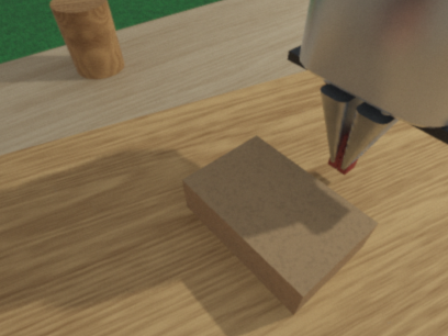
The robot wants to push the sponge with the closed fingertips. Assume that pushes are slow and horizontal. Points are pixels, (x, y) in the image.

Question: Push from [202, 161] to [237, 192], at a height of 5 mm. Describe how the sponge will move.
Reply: It slides along with almost no turn.
